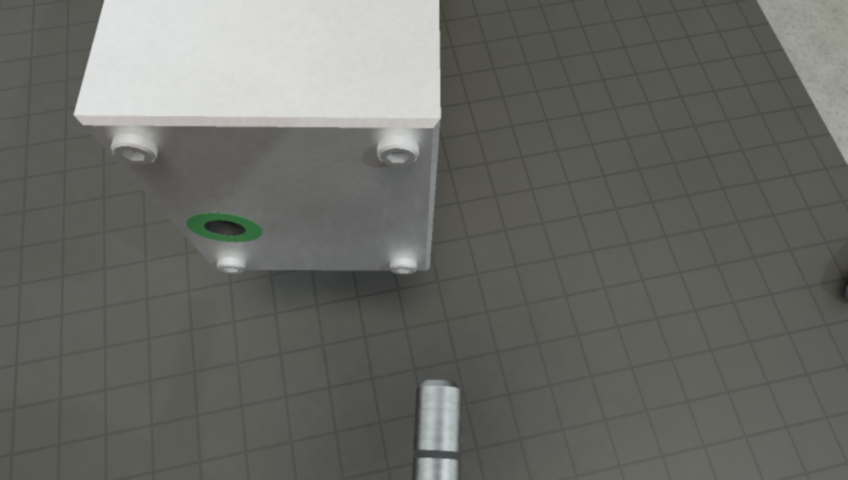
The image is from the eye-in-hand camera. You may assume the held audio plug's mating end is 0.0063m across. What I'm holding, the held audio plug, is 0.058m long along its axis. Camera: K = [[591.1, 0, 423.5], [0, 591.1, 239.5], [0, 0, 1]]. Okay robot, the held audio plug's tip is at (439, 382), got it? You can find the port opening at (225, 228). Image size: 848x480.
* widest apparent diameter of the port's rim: 42 px
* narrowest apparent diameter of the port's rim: 15 px
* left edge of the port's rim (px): (204, 226)
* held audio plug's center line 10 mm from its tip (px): (436, 459)
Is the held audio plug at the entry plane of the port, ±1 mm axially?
no
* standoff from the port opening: 29.0 mm
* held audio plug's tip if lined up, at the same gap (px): (201, 395)
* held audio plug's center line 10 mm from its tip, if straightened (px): (440, 459)
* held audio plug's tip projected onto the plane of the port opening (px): (437, 195)
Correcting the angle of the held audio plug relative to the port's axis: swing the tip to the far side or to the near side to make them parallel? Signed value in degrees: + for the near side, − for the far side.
-1
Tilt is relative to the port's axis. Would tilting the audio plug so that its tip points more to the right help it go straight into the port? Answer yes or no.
no
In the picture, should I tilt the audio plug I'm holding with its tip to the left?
Yes
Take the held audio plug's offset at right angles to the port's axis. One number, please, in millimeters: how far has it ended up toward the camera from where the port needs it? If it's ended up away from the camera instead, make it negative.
+19.5 mm
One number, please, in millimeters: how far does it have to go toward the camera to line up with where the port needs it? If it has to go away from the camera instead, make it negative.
-19.5 mm
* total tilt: 3 degrees
